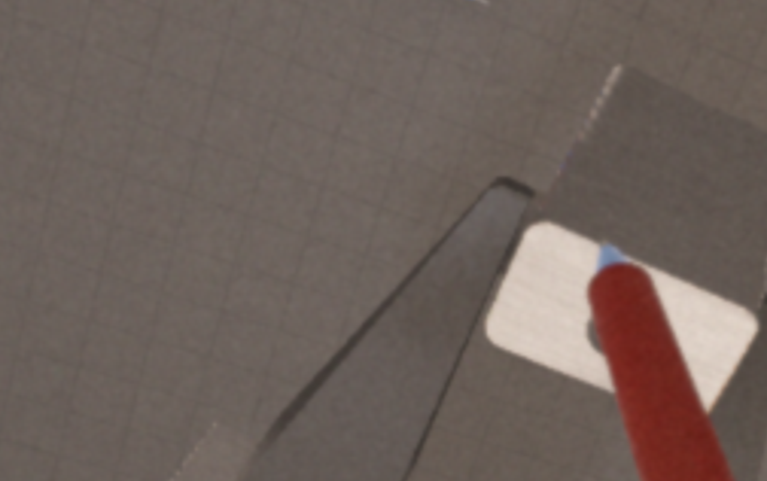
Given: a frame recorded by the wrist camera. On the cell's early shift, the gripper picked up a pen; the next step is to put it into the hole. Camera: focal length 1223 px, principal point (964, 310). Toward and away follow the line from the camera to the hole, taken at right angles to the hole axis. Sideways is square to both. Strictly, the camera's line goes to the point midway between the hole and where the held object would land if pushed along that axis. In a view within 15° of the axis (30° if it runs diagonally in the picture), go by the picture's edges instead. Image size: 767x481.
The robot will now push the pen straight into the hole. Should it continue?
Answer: Not yet. Swing the pen's rear end 16.1° to the left and 11.2° further from the camera, pivoting on its leading end. Shift the pen 0.78 cm to the right and 1.71 cm further from the camera. Then push it straight in.
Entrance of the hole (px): (620, 333)
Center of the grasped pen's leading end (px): (603, 242)
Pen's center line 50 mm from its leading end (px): (656, 394)
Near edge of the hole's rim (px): (631, 306)
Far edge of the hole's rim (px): (610, 359)
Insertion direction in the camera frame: [-0.05, -0.53, 0.85]
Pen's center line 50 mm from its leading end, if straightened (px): (528, 426)
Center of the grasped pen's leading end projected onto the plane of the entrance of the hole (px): (605, 239)
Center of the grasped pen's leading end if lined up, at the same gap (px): (619, 337)
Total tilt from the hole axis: 19.6°
